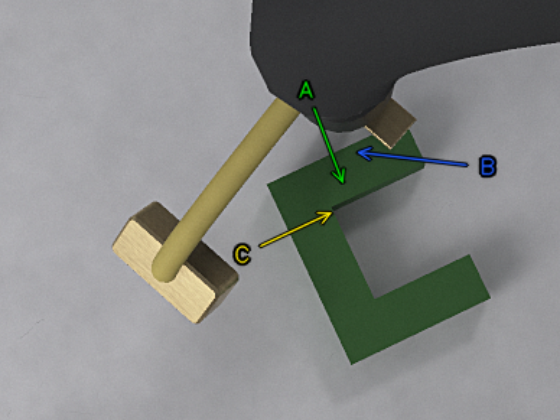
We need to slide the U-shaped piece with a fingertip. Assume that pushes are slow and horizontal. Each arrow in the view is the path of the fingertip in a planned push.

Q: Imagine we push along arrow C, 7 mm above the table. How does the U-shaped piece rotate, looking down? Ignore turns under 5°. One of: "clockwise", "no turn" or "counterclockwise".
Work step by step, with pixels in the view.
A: The push goes from (260, 246) to (330, 213).
In the view, it goes mostly right.
The center of mass is at (366, 248).
The push's line passes above the center of mass.
Pushing right, above the center of mass, turns it clockwise.
Answer: clockwise
